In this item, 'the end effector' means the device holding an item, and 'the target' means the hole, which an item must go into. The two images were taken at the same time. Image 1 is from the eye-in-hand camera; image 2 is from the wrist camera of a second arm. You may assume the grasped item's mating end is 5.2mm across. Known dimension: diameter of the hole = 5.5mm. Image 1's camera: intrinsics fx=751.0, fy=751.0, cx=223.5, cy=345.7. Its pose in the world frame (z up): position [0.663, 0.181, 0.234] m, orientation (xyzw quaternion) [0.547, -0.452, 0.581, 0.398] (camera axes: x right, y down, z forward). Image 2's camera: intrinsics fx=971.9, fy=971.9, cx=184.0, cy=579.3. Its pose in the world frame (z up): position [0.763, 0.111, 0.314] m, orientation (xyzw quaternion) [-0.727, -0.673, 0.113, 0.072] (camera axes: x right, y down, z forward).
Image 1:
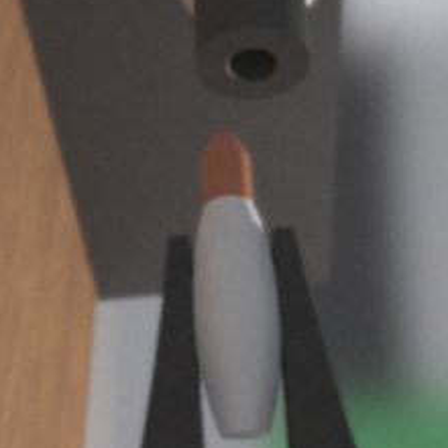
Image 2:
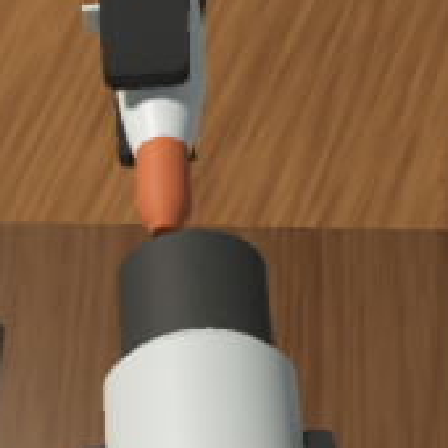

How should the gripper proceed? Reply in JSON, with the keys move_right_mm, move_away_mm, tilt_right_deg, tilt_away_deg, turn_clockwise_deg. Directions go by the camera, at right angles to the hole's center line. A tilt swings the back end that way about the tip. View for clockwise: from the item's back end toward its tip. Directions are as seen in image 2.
{"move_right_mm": 2.0, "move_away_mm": -3.6, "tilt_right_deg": -2, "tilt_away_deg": 2, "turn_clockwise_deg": 0}
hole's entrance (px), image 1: (252, 66)
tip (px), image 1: (223, 138)
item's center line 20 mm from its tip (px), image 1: (235, 306)
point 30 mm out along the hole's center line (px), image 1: (264, 322)
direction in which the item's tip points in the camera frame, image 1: [-0.06, -0.95, 0.31]
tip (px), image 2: (165, 234)
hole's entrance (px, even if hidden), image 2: (191, 278)
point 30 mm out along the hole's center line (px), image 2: (170, 13)
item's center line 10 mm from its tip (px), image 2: (162, 143)
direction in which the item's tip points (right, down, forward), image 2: [0.04, 0.96, -0.28]
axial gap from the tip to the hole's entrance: 7.6 mm
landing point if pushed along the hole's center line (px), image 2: (170, 304)
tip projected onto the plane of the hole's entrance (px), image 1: (221, 79)
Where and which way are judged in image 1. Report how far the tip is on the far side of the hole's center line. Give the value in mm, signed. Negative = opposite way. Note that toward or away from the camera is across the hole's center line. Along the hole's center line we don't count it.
2.1
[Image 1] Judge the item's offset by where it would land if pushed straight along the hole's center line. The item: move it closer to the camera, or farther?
Closer
